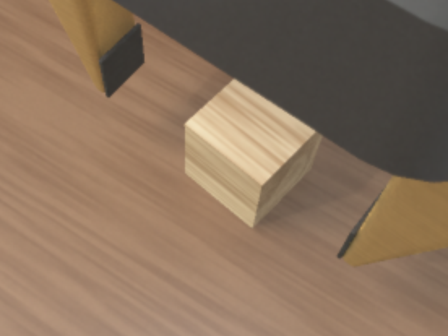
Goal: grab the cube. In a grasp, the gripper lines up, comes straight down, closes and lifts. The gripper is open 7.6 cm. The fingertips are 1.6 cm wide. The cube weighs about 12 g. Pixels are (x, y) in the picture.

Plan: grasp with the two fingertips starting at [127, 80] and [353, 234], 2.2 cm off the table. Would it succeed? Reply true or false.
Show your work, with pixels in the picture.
Way in: clear.
The fingers overlap it by 0.5 cm from their tips.
Width at the pads: 2.7 cm
Once gripped, the pads press on it head-on.
Weight: about 12 g
Center of mass: [251, 148], 0.9 cm horizontally from the middle of where it's gripped
The pads can hold that.
Answer: true
